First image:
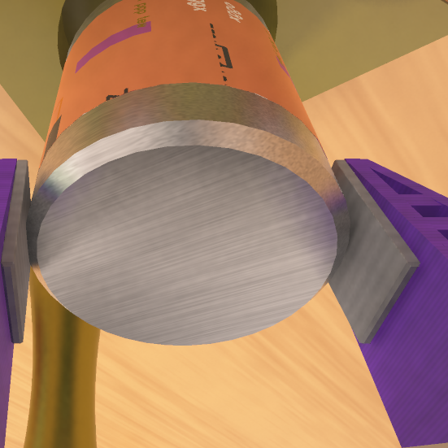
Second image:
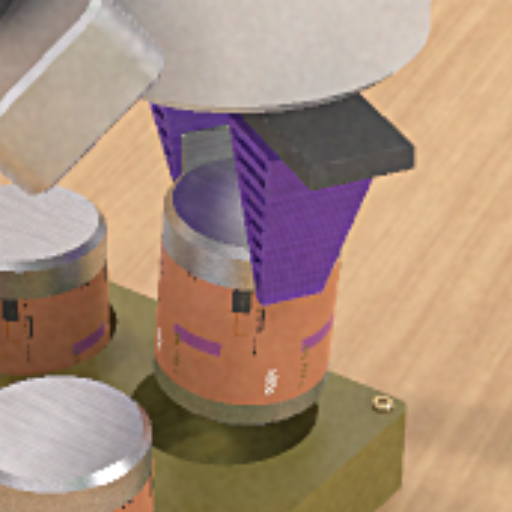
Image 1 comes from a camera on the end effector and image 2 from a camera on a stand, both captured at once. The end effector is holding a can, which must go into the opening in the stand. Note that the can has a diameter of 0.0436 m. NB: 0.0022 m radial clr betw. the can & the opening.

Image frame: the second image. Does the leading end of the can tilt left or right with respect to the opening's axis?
Left
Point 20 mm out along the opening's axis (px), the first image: [176, 84]
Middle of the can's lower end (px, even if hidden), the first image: [166, 80]
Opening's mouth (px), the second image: [223, 408]
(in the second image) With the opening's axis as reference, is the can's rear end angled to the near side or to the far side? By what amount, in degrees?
3° to the near side
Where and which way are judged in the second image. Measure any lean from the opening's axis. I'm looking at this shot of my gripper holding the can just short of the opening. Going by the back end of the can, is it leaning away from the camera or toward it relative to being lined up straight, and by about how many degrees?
Toward the camera, 3°
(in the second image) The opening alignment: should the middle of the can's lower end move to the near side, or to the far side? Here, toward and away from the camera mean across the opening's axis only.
Near side
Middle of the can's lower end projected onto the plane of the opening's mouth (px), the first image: [161, 62]
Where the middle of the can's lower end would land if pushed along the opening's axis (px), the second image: [239, 404]
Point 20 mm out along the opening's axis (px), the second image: [223, 342]
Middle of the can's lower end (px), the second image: [239, 375]
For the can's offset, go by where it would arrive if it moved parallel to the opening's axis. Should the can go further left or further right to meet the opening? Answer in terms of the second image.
left
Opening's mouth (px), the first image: [165, 43]
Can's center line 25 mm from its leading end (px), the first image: [171, 148]
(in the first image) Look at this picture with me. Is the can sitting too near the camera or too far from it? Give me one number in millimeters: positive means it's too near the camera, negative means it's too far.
-3.9 mm
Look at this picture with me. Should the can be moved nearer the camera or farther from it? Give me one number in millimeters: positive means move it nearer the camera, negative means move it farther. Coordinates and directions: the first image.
+3.9 mm
